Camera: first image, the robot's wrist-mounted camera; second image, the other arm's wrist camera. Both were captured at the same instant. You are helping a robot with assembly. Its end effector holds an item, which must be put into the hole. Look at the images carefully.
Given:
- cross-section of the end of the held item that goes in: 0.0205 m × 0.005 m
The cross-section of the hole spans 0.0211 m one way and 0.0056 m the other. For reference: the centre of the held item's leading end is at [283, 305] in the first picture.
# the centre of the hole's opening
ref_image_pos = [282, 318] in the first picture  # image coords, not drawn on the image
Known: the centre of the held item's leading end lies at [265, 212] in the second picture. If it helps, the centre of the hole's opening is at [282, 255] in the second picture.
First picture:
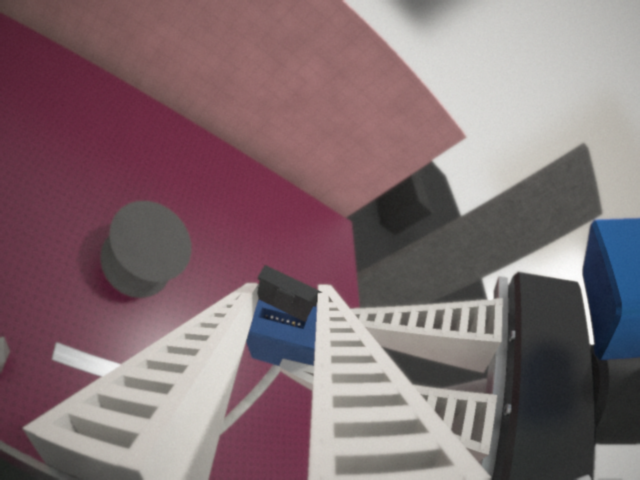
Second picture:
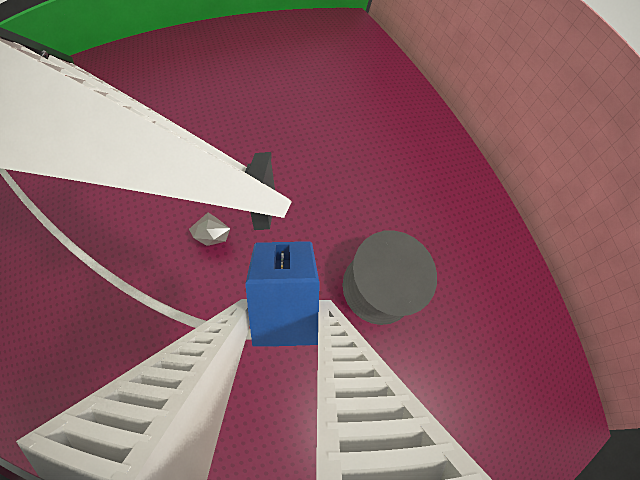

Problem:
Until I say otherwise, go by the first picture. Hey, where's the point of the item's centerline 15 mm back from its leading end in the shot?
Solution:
[289, 286]

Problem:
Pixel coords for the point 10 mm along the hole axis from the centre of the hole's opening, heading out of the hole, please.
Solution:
[280, 304]

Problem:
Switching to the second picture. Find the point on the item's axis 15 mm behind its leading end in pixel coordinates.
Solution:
[259, 171]

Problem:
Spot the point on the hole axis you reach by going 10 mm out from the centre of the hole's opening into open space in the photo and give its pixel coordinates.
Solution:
[281, 229]

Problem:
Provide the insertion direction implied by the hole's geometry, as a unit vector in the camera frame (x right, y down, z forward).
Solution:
[-0.01, 0.93, 0.37]

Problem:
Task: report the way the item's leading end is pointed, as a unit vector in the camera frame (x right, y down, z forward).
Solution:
[0.05, 0.79, 0.61]

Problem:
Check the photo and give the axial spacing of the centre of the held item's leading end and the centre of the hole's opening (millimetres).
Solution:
17.6 mm

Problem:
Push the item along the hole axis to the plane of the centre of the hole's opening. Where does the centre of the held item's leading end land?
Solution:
[268, 260]

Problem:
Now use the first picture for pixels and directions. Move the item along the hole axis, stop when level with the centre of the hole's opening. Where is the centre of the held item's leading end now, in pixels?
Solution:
[286, 329]

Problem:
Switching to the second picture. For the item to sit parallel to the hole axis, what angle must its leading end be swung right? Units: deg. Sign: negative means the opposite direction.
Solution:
-5.8

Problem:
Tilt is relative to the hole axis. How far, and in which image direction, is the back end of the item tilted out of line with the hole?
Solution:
5.8° to the left

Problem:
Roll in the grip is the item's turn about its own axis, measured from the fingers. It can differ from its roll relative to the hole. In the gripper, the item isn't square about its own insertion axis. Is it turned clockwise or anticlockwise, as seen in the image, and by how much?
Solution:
clockwise, 20.3°

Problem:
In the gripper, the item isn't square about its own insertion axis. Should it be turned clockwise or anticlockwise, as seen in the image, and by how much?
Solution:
anticlockwise, 20.3°

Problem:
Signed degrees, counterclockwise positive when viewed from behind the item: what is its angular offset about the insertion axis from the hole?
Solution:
-4.4

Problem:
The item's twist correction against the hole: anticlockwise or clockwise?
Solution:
The twist correction is anticlockwise.

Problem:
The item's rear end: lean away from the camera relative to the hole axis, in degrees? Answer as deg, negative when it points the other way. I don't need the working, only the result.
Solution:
-15.3

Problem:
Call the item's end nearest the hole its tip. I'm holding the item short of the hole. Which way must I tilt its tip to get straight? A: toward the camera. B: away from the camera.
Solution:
A

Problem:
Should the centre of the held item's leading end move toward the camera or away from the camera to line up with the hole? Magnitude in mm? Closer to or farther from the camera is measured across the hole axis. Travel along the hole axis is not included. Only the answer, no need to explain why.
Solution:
Away, 3.4 mm

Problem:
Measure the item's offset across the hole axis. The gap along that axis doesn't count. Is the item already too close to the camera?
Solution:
Yes
